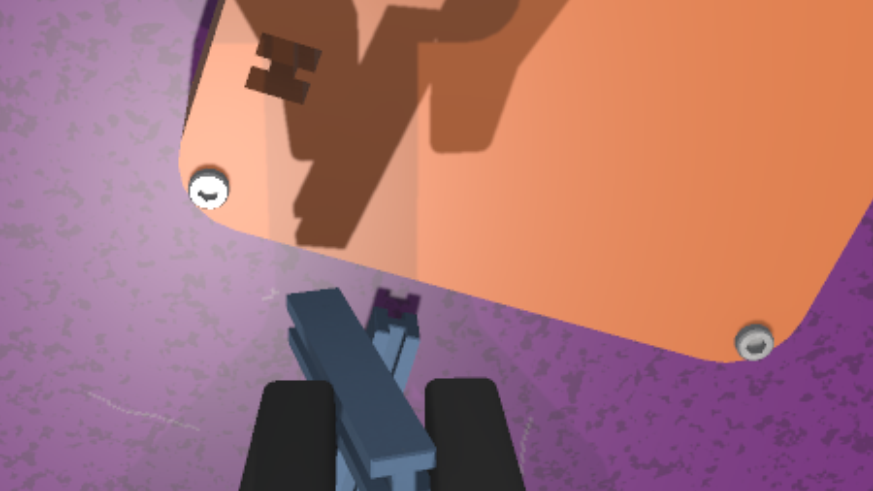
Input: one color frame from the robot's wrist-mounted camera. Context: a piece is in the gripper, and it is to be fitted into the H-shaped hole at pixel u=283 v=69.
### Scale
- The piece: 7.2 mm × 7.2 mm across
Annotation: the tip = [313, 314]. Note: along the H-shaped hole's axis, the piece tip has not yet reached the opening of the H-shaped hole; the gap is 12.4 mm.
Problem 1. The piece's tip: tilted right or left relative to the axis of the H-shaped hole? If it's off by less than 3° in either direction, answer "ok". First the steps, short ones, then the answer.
Tip at [313, 314]
30 mm back along its center line: [369, 418]
If it were straight, that would be at [315, 457]
The difference has a component of 53.2 px right
At about 8.7 px/mm, that's 53.2 / 8.7 = 6.1 mm
Its back end leans asin(6.1 / 30) = 12° that way, so its tip points left
=> Left
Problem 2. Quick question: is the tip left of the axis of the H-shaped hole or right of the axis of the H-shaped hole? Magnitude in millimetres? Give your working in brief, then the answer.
Tip at [313, 314], H-shaped hole at [283, 69]
Gap along the axis ≈ 12.4 mm
Pushed straight in, it lands at [312, 266]
Its miss has a component of 28.8 px right
Scale that way ≈ 7.32 px/mm
Offset = 28.8 / 7.32 = 3.9 mm
=> Right, 3.9 mm
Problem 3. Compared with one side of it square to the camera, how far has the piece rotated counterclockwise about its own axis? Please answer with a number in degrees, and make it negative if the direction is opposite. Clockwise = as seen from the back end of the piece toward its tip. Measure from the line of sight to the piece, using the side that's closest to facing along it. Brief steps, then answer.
Across its tip, its midline runs from [286, 318] to [339, 311]
Square to the camera, that would run from [289, 327] to [336, 301]
So it's rolled about 23° clockwise
=> -23
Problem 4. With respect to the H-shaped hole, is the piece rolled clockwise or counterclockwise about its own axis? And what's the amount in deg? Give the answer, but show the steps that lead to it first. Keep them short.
Across its tip, its midline runs from [286, 318] to [339, 311]
Matched to the H-shaped hole, that would run from [288, 309] to [338, 319]
So it's rolled about 20° counterclockwise
=> Counterclockwise, 20°
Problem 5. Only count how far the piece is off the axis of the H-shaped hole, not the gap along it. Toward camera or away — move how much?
30.3 mm toward the camera.
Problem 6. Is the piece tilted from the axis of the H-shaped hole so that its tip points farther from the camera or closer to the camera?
Farther
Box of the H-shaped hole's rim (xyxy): [245, 33, 320, 104]
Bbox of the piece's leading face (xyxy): [285, 287, 339, 341]
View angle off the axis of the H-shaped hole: 23°
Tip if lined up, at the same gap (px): [282, 108]
